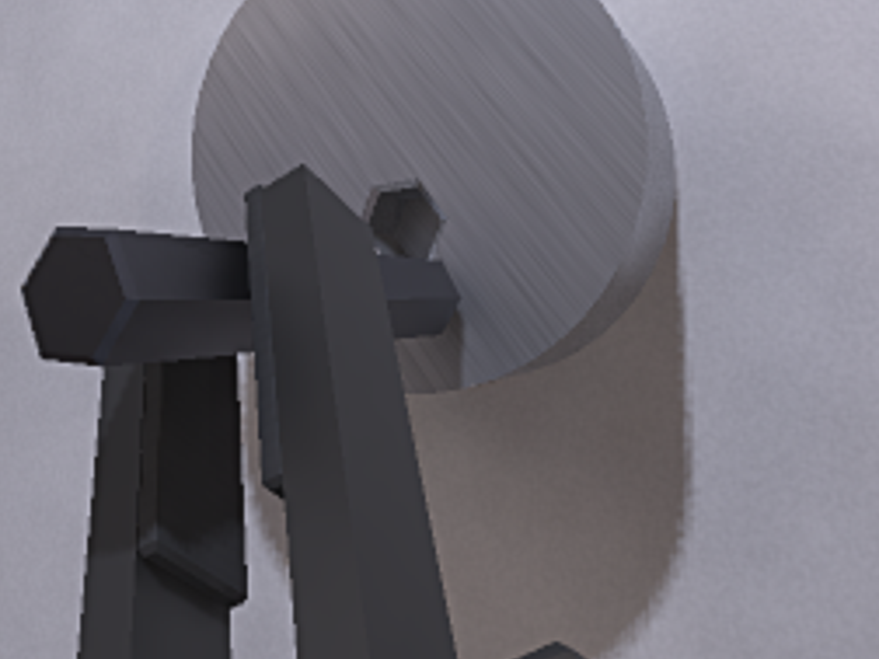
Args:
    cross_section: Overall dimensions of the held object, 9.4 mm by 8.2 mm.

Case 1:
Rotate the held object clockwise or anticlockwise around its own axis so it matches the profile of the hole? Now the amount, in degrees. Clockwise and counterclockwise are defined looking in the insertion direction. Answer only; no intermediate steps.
Anticlockwise, 10°

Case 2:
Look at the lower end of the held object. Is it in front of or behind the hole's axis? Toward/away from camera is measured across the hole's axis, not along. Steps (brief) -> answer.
Tip at (423, 296), hole at (400, 225)
Gap along the axis ≈ 1.3 mm
Pushed straight in, it lands at (427, 296)
Its miss has a component of 30.6 px toward the viewer
Scale that way ≈ 7.98 px/mm
Offset = 30.6 / 7.98 = 3.8 mm
Answer: In front

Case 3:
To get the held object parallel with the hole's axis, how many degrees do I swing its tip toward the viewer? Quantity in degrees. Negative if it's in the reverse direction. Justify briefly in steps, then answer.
Tip at (423, 296)
50 mm back along its center line: (205, 294)
If it were straight, that would be at (213, 294)
The difference has a component of 8.2 px away from the viewer
At about 11.44 px/mm, that's 8.2 / 11.44 = 0.7 mm
Its back end leans asin(0.7 / 50) = 1° that way, so its tip points toward the viewer
Answer: -1

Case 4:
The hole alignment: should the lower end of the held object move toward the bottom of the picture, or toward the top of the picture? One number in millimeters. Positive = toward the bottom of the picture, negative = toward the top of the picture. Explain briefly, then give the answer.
Tip at (423, 296), hole at (400, 225)
Gap along the axis ≈ 1.3 mm
Pushed straight in, it lands at (427, 296)
Its miss has a component of 67.8 px toward the bottom of the picture
Scale that way ≈ 8.68 px/mm
Offset = 67.8 / 8.68 = 7.8 mm
Answer: -7.8

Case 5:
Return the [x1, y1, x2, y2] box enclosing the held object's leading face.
[393, 263, 455, 329]
